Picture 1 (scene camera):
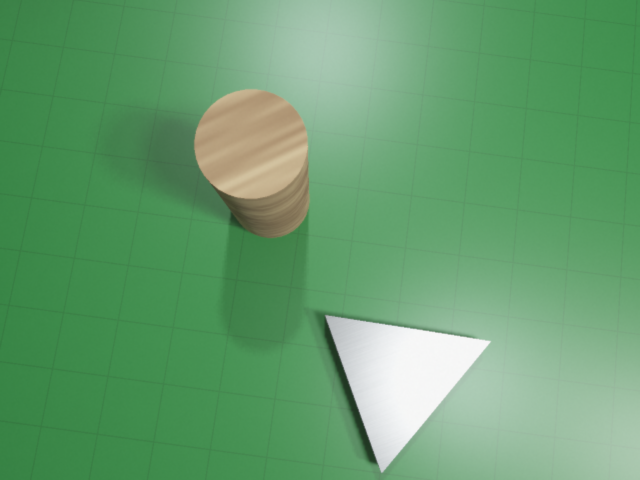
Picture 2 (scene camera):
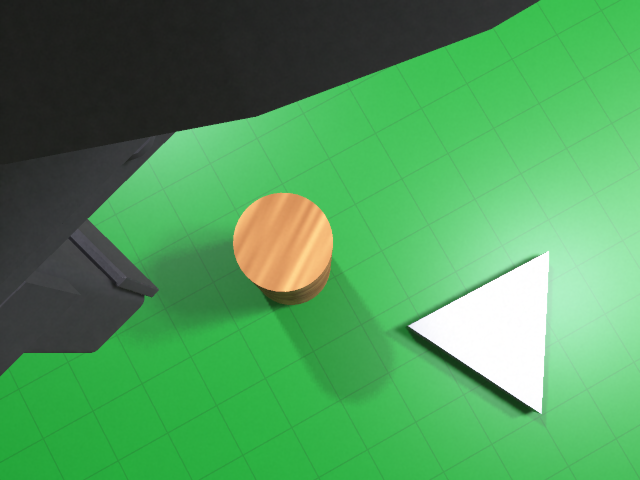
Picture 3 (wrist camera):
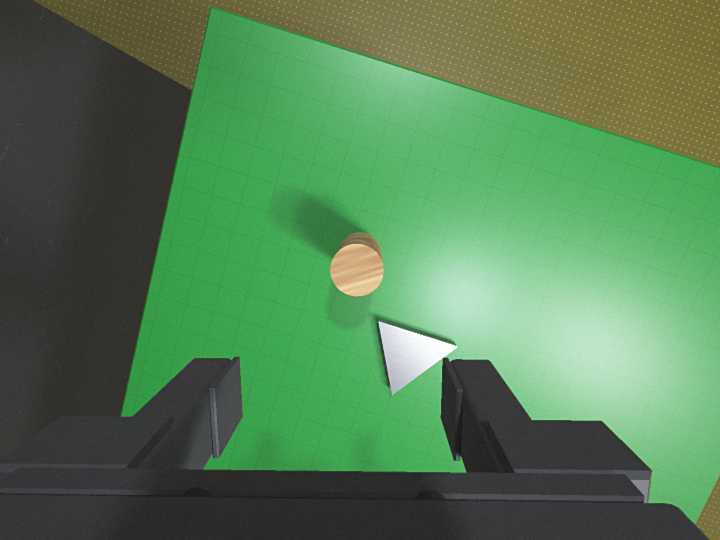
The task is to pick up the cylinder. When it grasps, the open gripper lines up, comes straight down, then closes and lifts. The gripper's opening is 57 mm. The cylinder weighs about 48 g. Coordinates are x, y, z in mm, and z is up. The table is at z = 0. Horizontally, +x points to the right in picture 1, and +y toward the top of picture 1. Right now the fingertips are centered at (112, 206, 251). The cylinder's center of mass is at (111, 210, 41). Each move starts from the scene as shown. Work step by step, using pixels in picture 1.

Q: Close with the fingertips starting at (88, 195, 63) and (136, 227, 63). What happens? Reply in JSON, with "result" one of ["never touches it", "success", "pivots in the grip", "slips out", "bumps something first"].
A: Open fingertips: (189, 202) and (328, 114)
Their height above the table: 63 mm
Way in: clear.
The fingers overlap it by 20 mm from their tips.
Width at the pads: 34 mm
Once gripped, the pads press on it head-on.
Weight: about 48 g
Center of mass: (262, 176), 1 mm horizontally from the middle of where it's gripped
The pads can hold that.
Answer: {"result": "success"}

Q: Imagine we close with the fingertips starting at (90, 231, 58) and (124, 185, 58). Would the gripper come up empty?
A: Open fingertips: (201, 107) and (293, 235)
Their height above the table: 58 mm
Way in: clear.
The fingers overlap it by 24 mm from their tips.
Width at the pads: 34 mm
Once gripped, the pads press on it head-on.
Weight: about 48 g
Center of mass: (262, 176), 5 mm horizontally from the middle of where it's gripped
The pads can hold that.
Answer: No.
